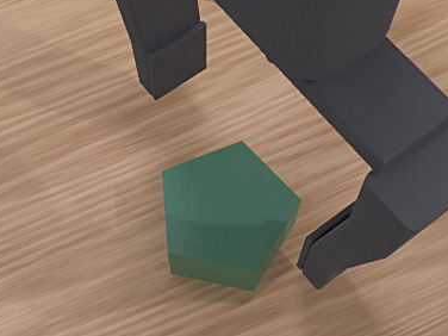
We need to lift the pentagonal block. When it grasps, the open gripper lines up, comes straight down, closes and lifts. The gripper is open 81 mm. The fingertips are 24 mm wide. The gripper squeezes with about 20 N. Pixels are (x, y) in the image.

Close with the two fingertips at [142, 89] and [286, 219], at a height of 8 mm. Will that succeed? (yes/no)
no
